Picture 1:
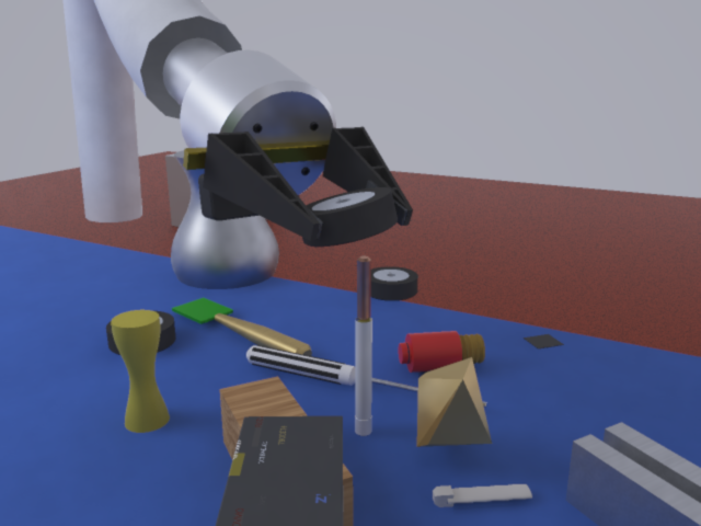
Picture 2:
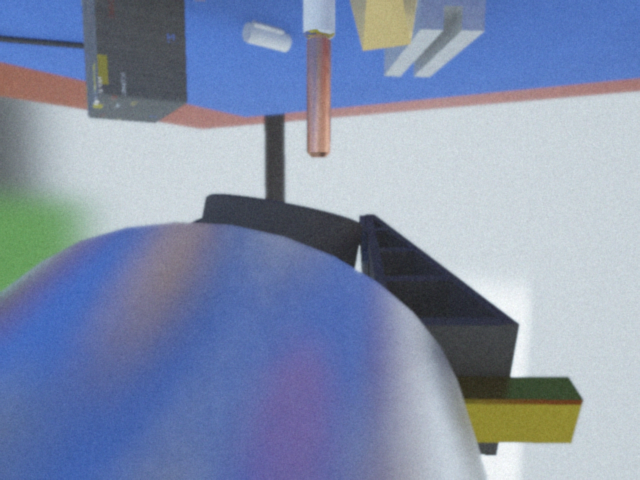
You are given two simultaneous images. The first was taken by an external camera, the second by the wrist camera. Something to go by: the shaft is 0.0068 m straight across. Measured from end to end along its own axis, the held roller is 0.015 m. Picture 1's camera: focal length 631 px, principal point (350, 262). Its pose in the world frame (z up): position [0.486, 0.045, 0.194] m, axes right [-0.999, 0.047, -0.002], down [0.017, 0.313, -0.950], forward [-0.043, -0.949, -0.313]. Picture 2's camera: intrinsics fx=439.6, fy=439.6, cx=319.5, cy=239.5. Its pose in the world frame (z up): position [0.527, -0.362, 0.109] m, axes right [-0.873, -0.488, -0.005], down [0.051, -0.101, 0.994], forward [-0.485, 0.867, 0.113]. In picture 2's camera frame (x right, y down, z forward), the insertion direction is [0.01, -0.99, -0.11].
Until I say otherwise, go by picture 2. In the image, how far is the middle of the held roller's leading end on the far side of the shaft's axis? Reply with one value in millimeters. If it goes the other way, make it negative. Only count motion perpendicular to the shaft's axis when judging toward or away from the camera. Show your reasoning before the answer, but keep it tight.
Picture 2: leading end at (285, 211), shaft at (318, 157)
Picture 1: leading end at (350, 231), shaft at (364, 257)
Let g be the gap along the axis, d the offset away from picture 2's camera, and s the offset to the right in picture 2
s ≈ -9.5 mm
In picture 2 it looks 15.5 mm out along the axis: 1.0 g + 0.07 d = 15.5
In picture 1 it looks -6.4 mm across the axis (right is positive): 0.51 d + 0.86 s = -6.4
Solving: g = 15.3 mm, d = 3.5 mm
Answer: 3.5
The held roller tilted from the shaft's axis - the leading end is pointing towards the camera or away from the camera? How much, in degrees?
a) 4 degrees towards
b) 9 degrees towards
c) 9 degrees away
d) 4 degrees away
c
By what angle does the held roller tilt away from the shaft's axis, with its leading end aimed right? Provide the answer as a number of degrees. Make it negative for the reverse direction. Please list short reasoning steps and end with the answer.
Leading end at (285, 211)
10 mm back along its center line: (279, 244)
If it were straight, that would be at (285, 244)
The difference has a component of 6.1 px left
At about 3.41 px/mm, that's 6.1 / 3.41 = 1.8 mm
Its tail end leans asin(1.8 / 10) = 10° that way, so its leading end points right
Answer: 10
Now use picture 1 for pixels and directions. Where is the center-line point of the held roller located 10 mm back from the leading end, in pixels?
(345, 211)
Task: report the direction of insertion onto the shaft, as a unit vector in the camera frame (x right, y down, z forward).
[0.00, 0.95, 0.31]
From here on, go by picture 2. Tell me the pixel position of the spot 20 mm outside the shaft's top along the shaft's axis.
(318, 227)
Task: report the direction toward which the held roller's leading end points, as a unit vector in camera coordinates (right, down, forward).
[0.18, -0.98, 0.04]
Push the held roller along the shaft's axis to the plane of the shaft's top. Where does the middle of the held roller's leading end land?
(285, 158)
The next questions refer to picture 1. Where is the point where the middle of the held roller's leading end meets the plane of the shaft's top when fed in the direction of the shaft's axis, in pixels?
(350, 262)
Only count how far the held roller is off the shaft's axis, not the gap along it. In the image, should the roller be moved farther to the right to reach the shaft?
Yes
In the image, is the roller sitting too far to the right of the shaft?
No
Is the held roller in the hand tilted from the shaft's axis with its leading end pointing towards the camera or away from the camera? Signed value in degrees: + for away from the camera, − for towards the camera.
-2
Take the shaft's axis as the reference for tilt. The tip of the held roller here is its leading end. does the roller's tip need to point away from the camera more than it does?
yes
